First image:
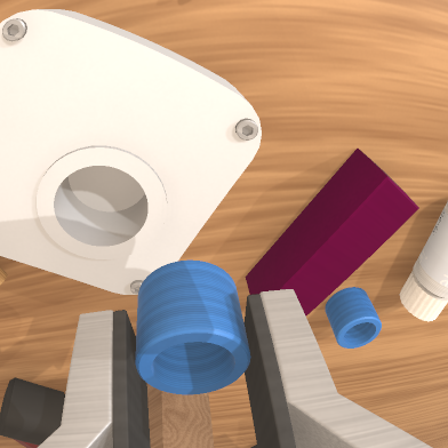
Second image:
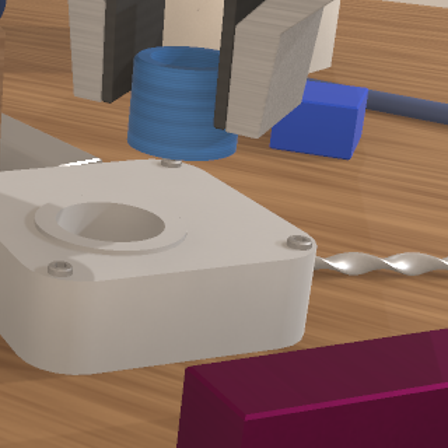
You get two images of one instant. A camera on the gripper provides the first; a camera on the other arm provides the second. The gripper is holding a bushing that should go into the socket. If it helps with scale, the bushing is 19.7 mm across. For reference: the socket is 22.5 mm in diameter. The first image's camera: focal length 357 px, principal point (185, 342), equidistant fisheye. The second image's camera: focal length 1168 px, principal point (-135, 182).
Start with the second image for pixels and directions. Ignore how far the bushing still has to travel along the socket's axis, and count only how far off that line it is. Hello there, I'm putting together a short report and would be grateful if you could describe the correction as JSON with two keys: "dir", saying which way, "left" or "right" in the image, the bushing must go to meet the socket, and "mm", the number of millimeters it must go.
{"dir": "left", "mm": 12}

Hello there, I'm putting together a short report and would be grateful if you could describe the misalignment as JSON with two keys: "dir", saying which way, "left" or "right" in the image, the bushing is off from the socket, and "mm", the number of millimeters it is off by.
{"dir": "right", "mm": 12}

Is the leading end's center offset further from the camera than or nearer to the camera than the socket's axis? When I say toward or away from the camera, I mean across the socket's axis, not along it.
Nearer

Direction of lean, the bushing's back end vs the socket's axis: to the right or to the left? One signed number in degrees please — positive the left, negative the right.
0.0

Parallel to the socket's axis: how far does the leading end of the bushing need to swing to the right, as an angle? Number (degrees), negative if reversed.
0.0
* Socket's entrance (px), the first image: (100, 208)
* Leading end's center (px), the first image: (187, 298)
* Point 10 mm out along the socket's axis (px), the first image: (94, 232)
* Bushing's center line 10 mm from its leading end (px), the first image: (191, 338)
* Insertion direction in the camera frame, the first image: [-0.06, -0.79, 0.61]
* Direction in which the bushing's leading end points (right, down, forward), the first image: [-0.06, -0.79, 0.61]
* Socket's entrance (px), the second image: (109, 221)
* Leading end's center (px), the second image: (181, 144)
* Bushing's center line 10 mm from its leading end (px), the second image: (186, 92)
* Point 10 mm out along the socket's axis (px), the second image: (113, 176)
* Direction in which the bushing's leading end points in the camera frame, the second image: [-0.01, 0.94, 0.34]
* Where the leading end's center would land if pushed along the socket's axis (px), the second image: (169, 258)
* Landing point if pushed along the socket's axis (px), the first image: (181, 232)

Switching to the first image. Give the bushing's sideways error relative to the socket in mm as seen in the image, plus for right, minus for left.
+20 mm
